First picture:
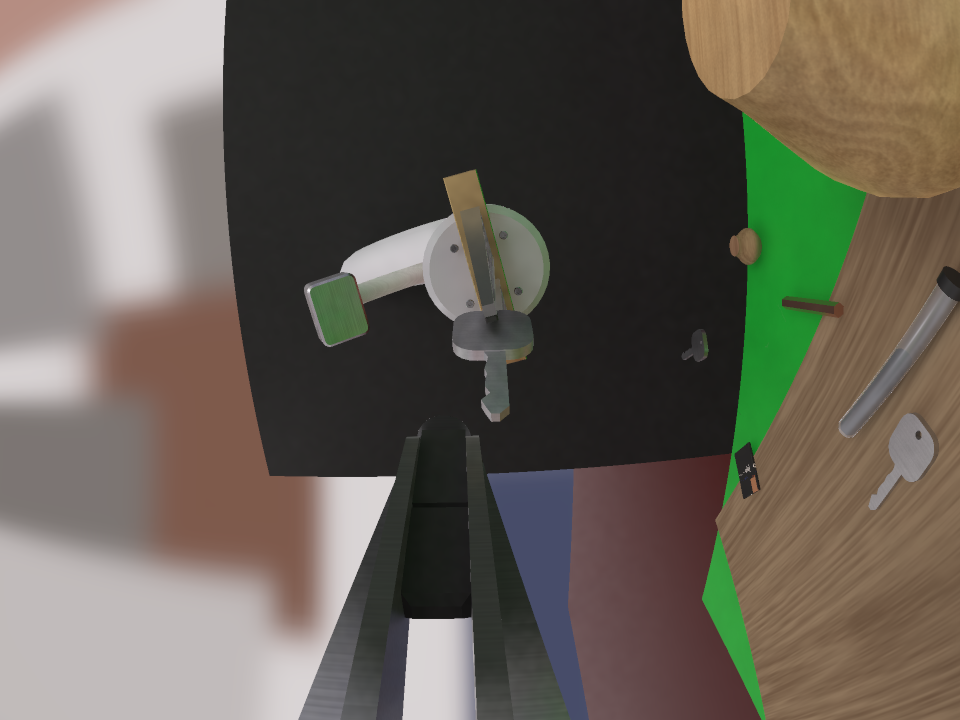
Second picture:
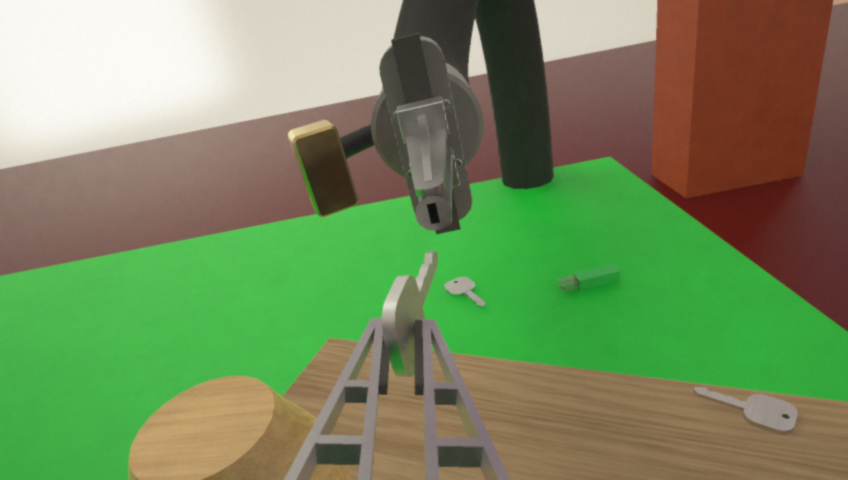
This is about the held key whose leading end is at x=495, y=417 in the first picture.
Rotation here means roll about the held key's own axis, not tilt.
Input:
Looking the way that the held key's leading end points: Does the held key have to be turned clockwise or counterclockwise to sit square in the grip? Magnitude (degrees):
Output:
14° clockwise
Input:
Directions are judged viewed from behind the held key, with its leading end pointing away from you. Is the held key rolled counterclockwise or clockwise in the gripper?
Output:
counterclockwise
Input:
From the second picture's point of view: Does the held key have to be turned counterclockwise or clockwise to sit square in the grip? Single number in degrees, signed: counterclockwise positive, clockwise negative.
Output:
-14
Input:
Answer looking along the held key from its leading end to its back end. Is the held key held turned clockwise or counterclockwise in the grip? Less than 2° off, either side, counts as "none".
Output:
clockwise
